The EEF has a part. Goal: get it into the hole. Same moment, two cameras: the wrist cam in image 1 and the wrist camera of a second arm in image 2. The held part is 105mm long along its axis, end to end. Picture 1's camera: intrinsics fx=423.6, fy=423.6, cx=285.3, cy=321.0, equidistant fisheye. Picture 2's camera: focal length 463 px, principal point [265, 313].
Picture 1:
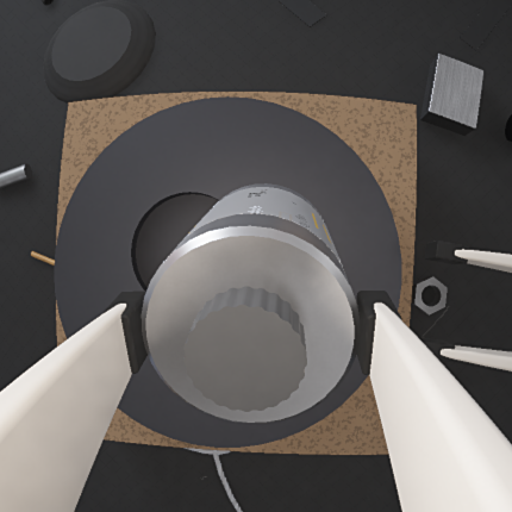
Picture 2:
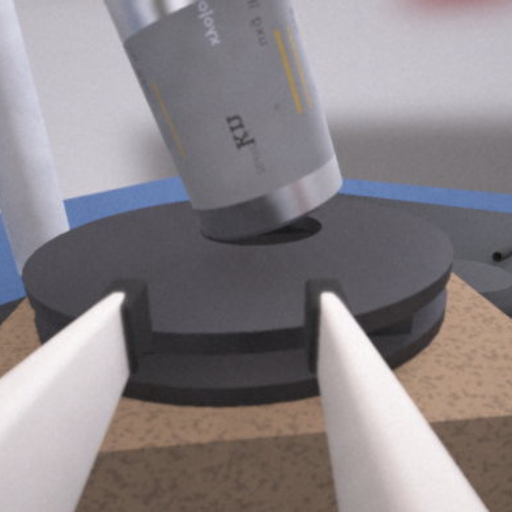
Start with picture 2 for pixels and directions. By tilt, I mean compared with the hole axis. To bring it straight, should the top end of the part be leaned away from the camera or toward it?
Lean it 2 degrees away from the camera.

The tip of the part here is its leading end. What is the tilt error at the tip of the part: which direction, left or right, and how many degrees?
Right, 17°

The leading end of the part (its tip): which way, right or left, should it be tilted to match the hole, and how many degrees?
Left, 17°

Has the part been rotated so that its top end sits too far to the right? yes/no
no

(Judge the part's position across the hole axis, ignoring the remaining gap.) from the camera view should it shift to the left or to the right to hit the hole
to the left

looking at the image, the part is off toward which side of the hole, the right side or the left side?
the right side

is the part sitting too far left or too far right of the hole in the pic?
too far right

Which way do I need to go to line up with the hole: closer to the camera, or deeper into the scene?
Deeper into the scene.

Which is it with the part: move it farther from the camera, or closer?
Move it farther from the camera, 41.1 mm.
